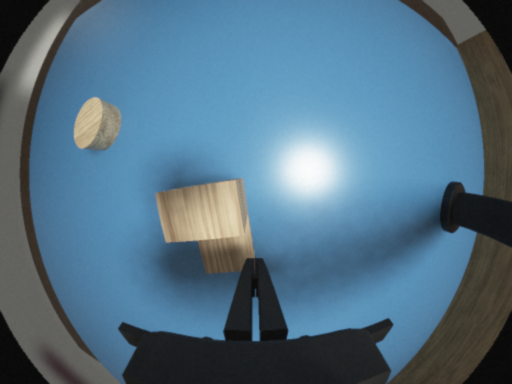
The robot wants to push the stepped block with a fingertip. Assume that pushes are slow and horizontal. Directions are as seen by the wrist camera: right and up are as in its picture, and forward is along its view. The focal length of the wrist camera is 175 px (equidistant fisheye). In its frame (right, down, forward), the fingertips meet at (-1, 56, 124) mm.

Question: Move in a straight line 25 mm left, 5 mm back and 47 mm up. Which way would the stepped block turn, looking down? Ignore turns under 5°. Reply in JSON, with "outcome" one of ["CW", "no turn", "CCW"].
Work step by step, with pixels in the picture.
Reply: The push goes from (254, 266) to (218, 205).
In the picture, it goes mostly up.
The center of mass is at (214, 215). Projected to the push's height, it's at (208, 221).
The push's line passes right of the center of mass.
Pushing up, right of the center of mass, turns it counterclockwise.
Answer: {"outcome": "CCW"}
